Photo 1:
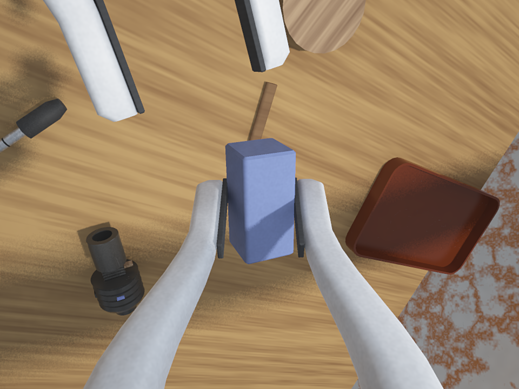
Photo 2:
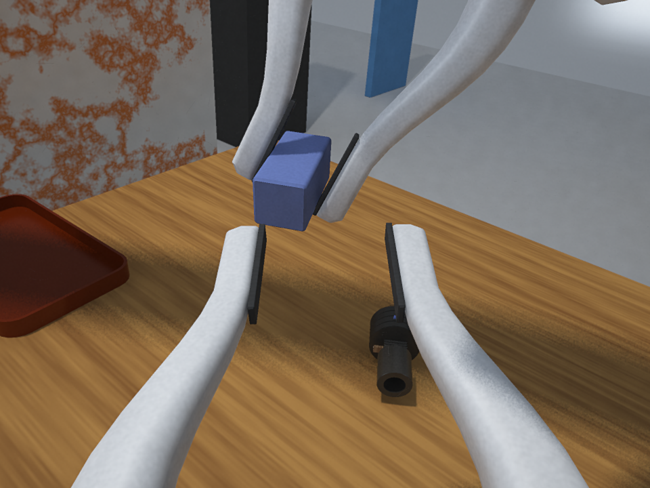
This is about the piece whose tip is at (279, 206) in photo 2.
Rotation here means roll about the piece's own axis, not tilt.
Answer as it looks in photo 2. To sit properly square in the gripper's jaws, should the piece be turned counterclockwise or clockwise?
Clockwise
